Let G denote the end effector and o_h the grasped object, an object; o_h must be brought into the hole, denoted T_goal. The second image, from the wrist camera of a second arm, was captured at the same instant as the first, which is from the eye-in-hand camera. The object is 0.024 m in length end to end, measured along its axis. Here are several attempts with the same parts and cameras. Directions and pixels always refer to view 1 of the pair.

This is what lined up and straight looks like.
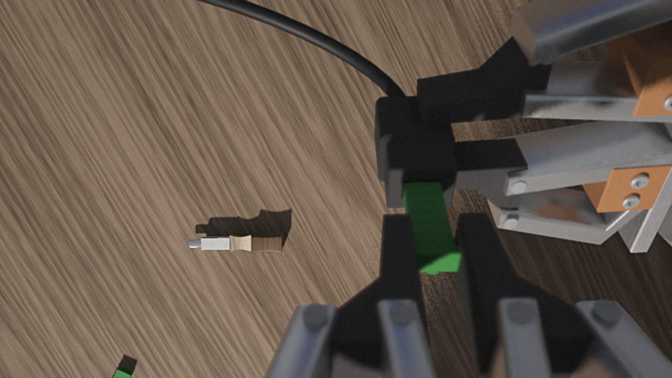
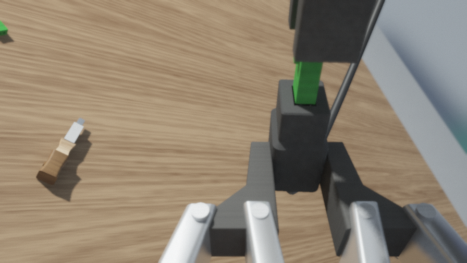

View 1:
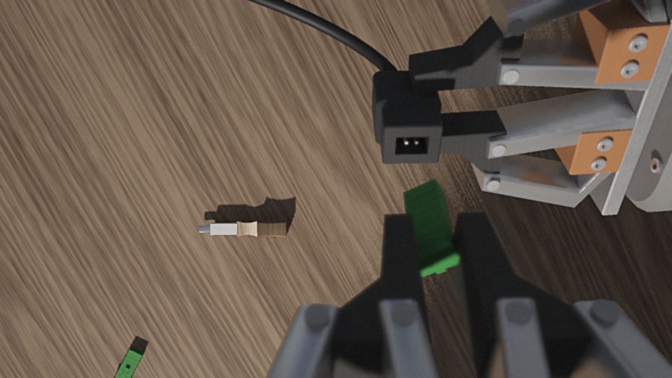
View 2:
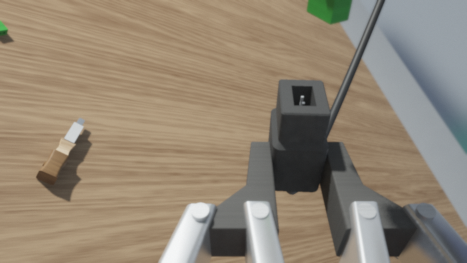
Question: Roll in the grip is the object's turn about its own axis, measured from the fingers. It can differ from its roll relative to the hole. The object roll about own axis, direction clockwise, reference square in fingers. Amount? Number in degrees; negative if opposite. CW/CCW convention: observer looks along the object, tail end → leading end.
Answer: -31

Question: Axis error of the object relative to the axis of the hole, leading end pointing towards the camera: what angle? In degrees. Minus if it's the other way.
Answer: 0

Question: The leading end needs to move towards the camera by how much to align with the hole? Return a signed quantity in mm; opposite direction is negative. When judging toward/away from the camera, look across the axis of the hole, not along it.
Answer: -2.4

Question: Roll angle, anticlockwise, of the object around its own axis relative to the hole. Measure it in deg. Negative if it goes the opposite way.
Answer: +31

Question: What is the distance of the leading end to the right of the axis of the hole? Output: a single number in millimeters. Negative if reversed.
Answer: +0.6

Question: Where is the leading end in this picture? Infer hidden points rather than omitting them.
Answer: [423, 191]

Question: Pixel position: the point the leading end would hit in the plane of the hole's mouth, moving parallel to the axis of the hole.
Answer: [412, 138]

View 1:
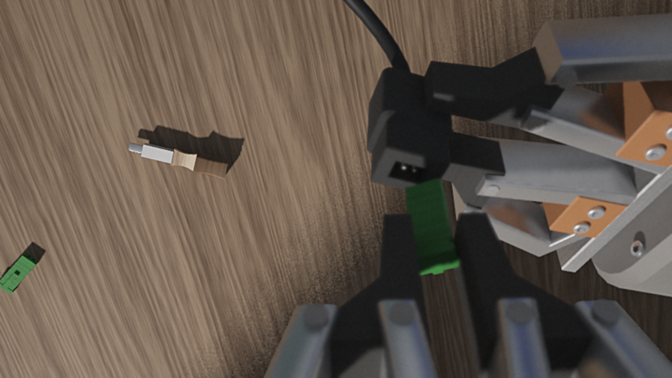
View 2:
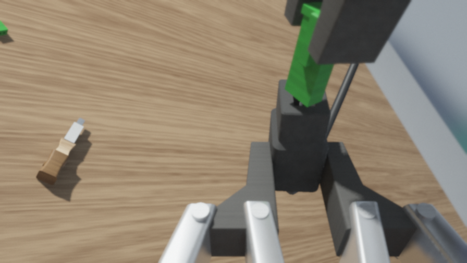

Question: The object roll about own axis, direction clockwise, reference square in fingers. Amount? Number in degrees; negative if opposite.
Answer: -22

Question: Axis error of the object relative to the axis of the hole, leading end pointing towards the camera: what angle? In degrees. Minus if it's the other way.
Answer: -6

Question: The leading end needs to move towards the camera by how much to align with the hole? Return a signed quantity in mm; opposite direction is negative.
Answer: +2.9

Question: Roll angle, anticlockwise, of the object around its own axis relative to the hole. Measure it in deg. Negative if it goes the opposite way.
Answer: +39

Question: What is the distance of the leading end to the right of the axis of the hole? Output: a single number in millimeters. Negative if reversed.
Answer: +3.8

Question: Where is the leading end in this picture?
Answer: [425, 189]

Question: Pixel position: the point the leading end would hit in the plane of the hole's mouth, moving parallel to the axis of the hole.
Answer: [424, 180]

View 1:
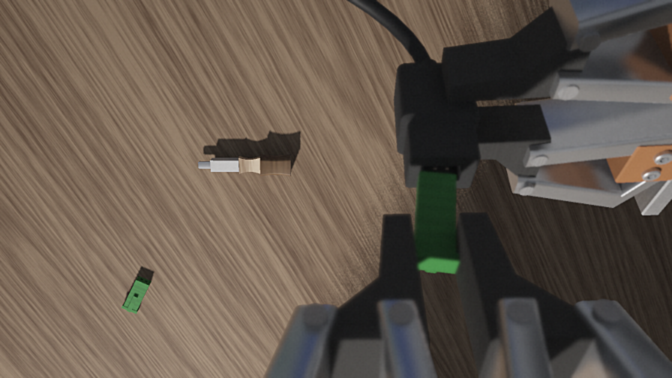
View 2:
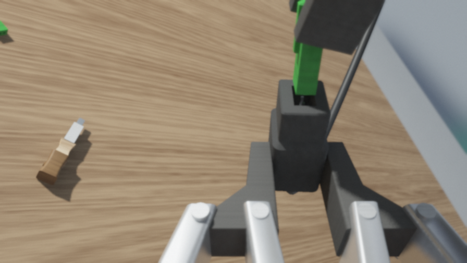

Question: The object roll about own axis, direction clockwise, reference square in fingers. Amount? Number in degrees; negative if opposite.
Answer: 0

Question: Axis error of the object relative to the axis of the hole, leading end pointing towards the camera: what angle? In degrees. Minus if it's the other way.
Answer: -2

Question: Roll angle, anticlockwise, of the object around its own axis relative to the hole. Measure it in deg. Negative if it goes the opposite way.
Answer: +1

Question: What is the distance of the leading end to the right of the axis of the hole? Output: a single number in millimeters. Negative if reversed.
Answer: -1.5

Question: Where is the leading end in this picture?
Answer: [436, 178]

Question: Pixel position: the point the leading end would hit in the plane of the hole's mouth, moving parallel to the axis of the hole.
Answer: [435, 173]

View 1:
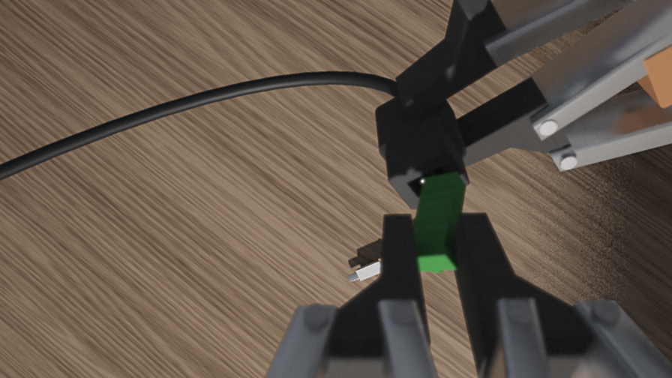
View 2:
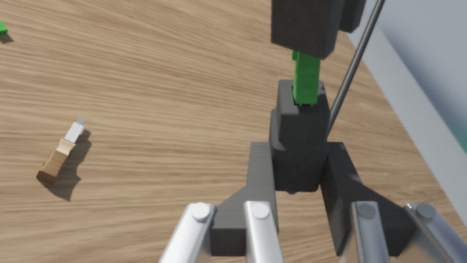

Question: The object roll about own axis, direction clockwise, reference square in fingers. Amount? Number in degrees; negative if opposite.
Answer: -34

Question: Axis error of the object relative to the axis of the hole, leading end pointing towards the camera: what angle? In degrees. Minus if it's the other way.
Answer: +7

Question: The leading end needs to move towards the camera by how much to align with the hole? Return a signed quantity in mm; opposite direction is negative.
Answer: -0.8

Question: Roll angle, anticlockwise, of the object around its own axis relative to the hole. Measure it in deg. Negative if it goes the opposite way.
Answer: -1

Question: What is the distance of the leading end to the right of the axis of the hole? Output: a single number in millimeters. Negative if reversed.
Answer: +3.9

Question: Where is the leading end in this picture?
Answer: [445, 181]

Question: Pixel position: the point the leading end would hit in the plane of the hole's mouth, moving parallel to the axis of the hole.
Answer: [444, 176]
